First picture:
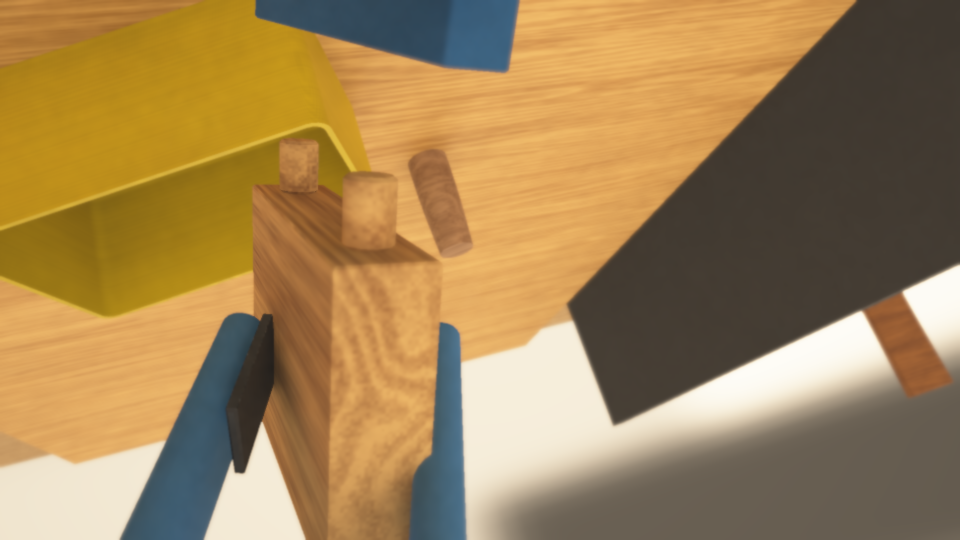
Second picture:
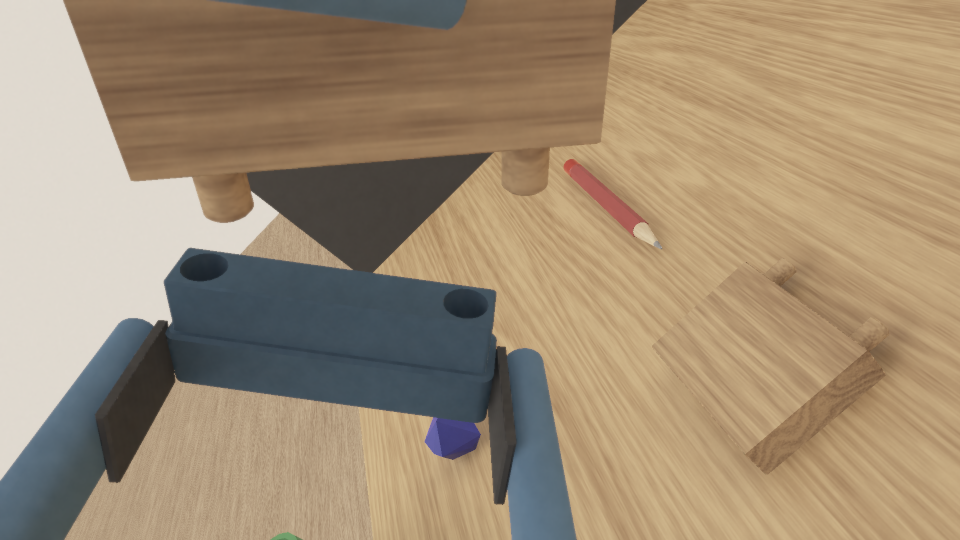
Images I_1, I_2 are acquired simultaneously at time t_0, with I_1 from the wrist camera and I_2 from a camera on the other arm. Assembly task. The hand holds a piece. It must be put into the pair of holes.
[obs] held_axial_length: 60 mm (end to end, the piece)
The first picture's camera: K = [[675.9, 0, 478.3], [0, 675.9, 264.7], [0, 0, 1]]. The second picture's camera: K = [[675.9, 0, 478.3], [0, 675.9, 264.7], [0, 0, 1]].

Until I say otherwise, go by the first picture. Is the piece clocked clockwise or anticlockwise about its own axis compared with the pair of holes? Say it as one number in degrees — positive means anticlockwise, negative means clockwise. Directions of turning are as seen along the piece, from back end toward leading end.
13
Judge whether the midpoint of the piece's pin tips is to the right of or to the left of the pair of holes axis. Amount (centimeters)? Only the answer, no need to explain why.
0.37 cm left
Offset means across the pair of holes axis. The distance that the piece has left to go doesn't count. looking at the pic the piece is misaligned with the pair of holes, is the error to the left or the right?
to the left
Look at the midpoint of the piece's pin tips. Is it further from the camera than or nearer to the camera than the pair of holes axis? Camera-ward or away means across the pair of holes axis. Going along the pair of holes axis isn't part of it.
Further
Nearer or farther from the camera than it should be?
farther
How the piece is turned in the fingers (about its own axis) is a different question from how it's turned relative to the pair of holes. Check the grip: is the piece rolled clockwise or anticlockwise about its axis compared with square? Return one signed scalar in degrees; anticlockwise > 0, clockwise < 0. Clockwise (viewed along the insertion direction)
-23
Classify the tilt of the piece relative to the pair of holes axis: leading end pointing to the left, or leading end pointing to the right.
Left
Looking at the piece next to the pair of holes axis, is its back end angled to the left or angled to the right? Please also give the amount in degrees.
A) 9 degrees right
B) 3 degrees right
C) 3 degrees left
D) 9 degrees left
B
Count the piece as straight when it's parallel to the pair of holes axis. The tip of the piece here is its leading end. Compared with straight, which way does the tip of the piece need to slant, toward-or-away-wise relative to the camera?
Toward the camera
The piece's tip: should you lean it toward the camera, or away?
toward
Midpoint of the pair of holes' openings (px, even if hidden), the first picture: [361, 41]
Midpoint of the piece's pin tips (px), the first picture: [328, 154]
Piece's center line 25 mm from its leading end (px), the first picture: [326, 296]
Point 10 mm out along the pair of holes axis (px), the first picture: [355, 108]
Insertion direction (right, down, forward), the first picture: [0.15, -0.93, -0.35]
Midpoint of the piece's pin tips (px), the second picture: [380, 198]
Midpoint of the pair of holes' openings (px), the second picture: [335, 285]
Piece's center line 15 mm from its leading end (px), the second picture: [369, 109]
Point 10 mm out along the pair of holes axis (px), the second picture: [333, 238]
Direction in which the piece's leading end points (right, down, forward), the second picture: [0.01, 0.79, 0.61]
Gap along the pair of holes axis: 1.92 cm
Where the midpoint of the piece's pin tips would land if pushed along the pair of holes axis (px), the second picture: [378, 291]
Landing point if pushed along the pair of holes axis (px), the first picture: [336, 34]
